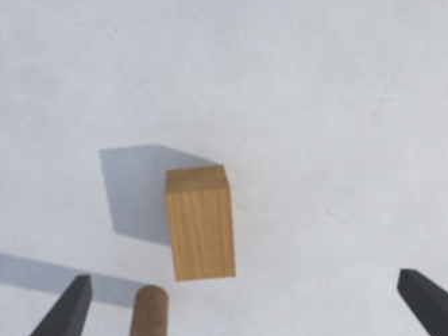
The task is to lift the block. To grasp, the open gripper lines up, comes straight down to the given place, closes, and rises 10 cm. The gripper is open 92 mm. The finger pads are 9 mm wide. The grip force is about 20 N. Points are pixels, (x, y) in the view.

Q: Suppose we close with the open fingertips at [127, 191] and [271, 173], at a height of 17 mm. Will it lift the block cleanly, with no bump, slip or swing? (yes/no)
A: yes
